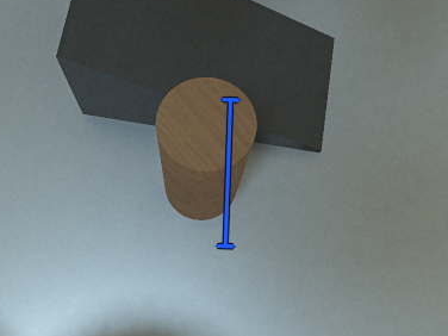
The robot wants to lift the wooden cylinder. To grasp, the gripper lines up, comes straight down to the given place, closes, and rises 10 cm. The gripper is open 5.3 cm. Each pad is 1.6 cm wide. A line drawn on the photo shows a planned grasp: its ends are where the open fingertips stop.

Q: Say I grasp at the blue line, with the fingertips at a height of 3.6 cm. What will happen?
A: It's held firmly, and lifts cleanly.
